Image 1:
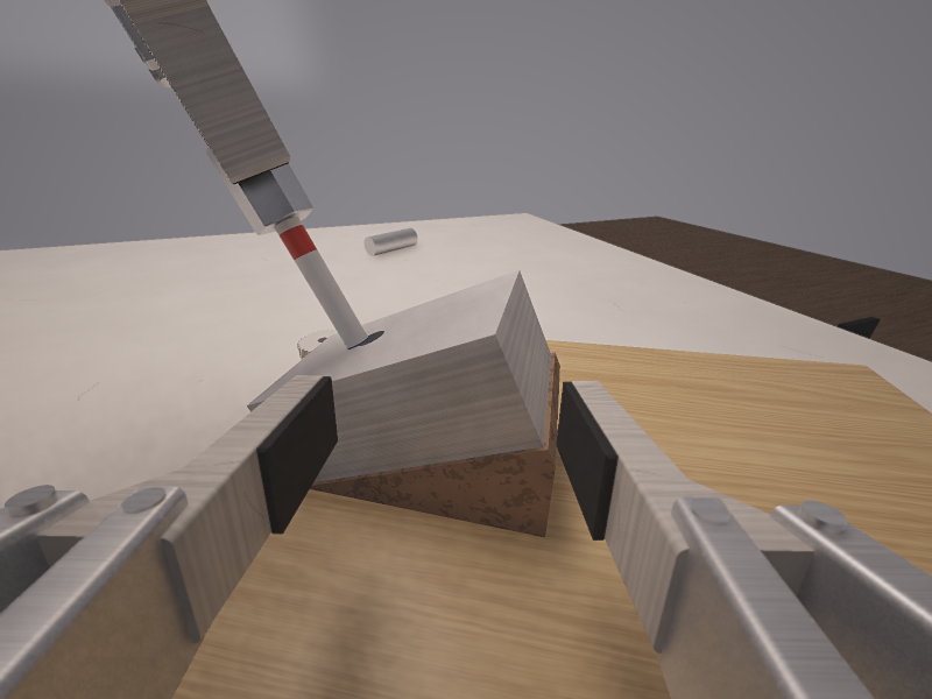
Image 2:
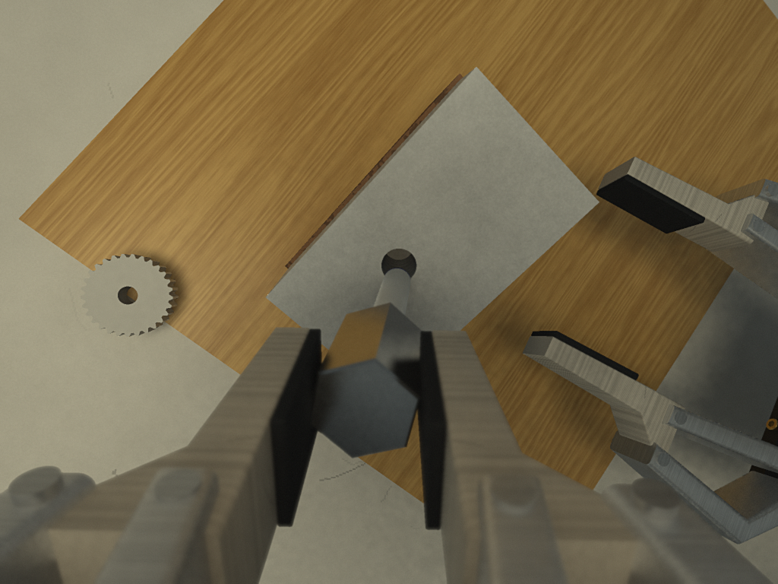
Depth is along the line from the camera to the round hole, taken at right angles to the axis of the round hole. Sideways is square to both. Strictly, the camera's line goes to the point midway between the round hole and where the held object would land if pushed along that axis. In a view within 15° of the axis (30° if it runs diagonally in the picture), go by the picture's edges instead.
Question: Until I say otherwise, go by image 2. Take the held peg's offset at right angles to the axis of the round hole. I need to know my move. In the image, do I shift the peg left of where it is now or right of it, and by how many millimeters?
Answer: Right of it, 0.6 mm
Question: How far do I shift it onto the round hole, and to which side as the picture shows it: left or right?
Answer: 0.6 mm to the right
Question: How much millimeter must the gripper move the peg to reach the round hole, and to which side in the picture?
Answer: 0.6 mm to the right
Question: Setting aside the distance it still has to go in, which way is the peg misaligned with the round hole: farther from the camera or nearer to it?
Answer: Farther
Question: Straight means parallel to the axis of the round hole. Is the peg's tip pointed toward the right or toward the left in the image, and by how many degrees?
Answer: Toward the right, 4°
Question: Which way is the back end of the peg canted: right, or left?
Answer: It's canted left.
